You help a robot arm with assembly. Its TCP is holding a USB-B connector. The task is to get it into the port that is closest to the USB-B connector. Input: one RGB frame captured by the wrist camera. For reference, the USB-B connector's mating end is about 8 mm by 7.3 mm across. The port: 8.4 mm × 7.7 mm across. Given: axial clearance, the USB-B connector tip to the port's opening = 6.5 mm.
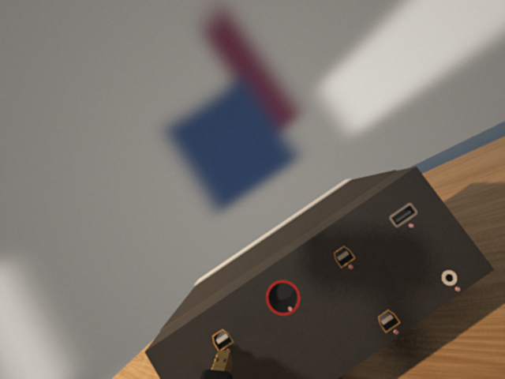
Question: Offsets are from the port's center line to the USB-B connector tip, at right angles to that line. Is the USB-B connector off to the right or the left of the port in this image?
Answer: The right
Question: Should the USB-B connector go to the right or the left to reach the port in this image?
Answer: The left
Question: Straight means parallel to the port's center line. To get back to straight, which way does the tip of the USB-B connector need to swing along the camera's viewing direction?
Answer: Away from the camera
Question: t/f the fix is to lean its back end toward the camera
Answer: true
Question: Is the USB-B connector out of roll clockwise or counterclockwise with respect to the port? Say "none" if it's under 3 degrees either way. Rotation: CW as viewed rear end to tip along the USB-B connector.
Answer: Clockwise
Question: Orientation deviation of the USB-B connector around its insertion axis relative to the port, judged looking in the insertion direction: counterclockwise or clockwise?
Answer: clockwise
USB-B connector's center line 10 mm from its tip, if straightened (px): [220, 375]
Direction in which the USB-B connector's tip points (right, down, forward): [0.10, -0.01, 0.99]
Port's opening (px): [221, 339]
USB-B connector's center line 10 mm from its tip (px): [218, 376]
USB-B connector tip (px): [224, 357]
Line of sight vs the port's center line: 35 degrees
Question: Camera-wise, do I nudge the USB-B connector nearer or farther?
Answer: nearer
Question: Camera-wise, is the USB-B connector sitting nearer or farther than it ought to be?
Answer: farther
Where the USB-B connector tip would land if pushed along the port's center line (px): [226, 347]
